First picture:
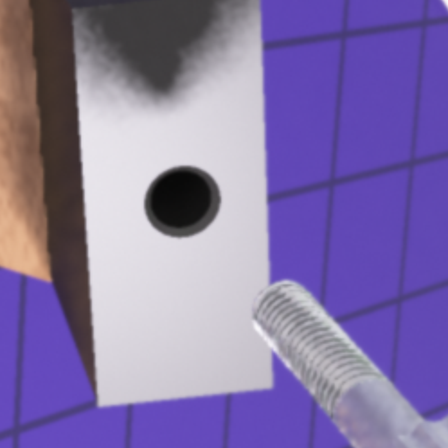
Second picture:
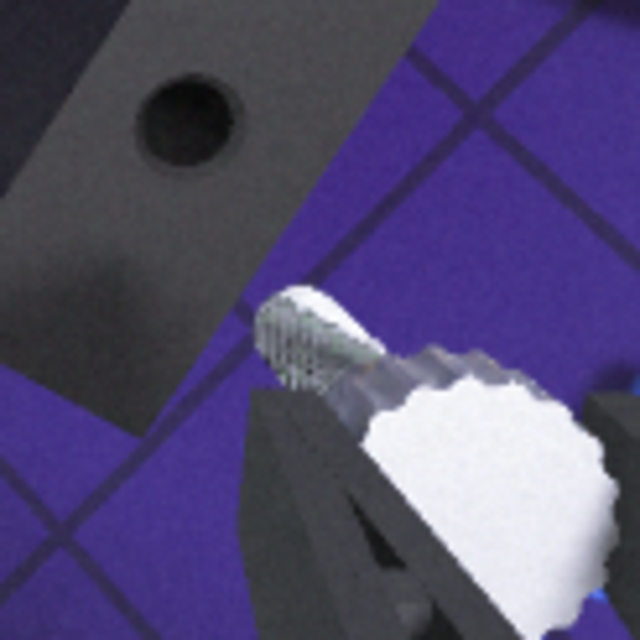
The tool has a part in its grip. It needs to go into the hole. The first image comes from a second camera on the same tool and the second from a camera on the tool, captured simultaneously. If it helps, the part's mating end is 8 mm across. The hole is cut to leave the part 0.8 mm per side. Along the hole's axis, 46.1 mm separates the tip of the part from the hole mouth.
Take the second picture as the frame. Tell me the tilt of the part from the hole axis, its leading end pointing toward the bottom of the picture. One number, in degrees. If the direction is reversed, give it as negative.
+9.1
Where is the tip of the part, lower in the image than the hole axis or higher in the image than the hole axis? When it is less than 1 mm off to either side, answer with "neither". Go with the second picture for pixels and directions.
Lower
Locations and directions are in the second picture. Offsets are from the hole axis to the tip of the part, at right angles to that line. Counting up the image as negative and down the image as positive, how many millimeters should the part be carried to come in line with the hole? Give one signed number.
-1.9 mm
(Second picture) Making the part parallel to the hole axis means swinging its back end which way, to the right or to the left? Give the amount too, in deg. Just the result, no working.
4.1 degrees right
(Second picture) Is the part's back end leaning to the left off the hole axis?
Yes
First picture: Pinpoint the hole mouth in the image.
(182, 201)
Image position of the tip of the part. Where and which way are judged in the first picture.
(279, 307)
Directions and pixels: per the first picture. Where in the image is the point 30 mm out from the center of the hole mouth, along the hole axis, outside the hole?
(232, 280)
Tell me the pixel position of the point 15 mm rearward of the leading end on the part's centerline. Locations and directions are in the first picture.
(333, 369)
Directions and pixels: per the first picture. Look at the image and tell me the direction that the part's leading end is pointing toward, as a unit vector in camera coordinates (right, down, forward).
[-0.18, -0.36, 0.92]
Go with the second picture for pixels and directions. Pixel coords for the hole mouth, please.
(190, 127)
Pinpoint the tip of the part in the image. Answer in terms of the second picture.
(297, 330)
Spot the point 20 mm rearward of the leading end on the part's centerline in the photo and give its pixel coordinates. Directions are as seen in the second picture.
(361, 398)
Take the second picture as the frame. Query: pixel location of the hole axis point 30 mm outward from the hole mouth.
(279, 237)
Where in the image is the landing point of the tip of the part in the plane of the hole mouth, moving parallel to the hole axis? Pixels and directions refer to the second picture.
(158, 144)
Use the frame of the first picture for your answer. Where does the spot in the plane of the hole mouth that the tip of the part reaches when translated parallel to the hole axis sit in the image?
(193, 180)
